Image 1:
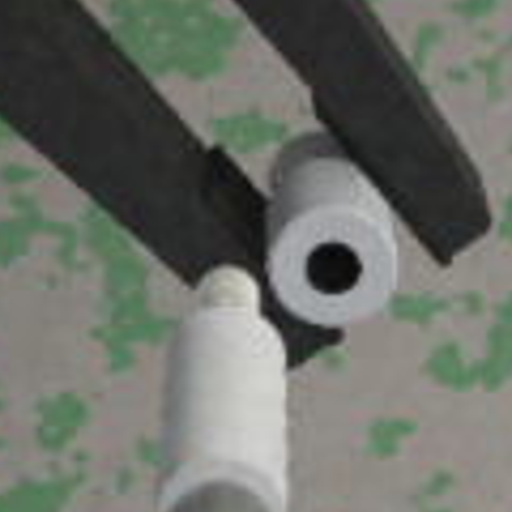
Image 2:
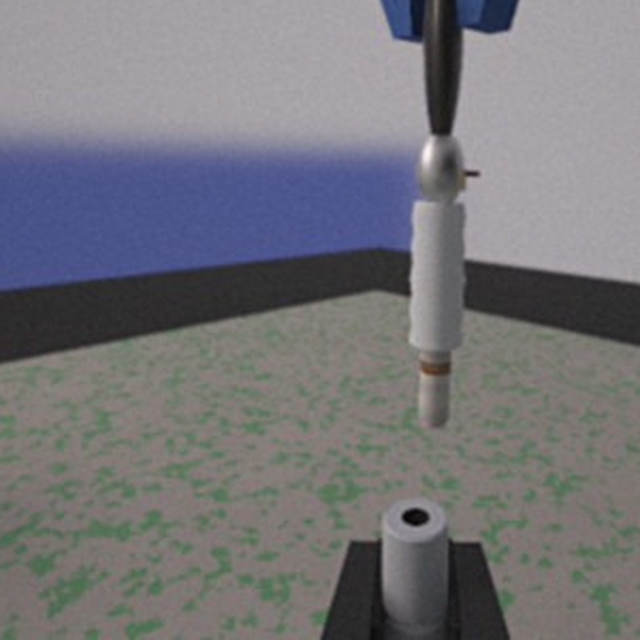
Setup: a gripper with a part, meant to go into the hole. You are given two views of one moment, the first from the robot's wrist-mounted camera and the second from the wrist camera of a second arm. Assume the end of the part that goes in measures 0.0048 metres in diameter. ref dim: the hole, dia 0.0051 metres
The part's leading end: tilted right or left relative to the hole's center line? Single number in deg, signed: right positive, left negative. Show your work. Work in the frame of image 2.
Leading end at (434, 423)
50 mm back along its center line: (441, 106)
If it were straight, that would be at (434, 106)
The difference has a component of 7.7 px right
At about 6.2 px/mm, that's 7.7 / 6.2 = 1.2 mm
Its back end leans asin(1.2 / 50) = 1° that way, so its leading end points left
So: -1

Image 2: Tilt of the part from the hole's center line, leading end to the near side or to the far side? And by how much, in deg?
Near side, 1°

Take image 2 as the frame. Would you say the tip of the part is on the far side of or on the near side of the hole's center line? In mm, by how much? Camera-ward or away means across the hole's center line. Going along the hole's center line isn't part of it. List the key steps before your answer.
Image 2: leading end at (434, 423), hole at (415, 517)
Image 1: leading end at (227, 289), hole at (333, 268)
Let g be the gap along the axis, d the offset away from image 2's camera, and s the offset to the right in image 2
s ≈ 3.0 mm
In image 2 it looks 12.1 mm out along the axis: 0.84 g + 0.54 d - 0.01 s = 12.1
In image 1 it looks 0.8 mm out along the axis: 0.36 g + 0.79 d + 0.49 s = 0.8
Solving: g = 21.2 mm, d = -10.5 mm
So: Near side, 10.5 mm
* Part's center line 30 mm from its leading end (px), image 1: (221, 477)
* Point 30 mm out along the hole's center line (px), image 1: (347, 414)
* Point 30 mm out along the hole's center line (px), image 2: (416, 343)
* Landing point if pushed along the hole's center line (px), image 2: (434, 562)
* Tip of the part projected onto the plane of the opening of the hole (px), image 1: (229, 198)

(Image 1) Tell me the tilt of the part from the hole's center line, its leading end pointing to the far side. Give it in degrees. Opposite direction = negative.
-2

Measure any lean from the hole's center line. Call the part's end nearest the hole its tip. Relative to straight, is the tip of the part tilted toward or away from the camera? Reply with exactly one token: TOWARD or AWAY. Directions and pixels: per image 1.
TOWARD
